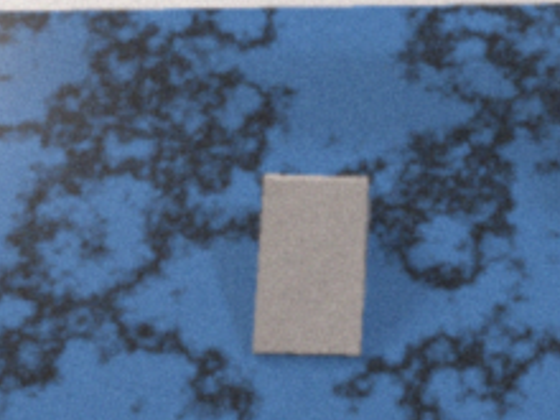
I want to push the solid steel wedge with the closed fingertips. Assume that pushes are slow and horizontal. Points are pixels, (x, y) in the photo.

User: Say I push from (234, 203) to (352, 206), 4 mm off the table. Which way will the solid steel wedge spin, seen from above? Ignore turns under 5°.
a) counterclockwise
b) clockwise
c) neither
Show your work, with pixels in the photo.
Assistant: In the photo, it goes mostly right.
The center of mass is at (314, 249). Projected to the push's height, it's at (315, 254).
The push's line passes above the center of mass.
Pushing right, above the center of mass, turns it clockwise.
Answer: b
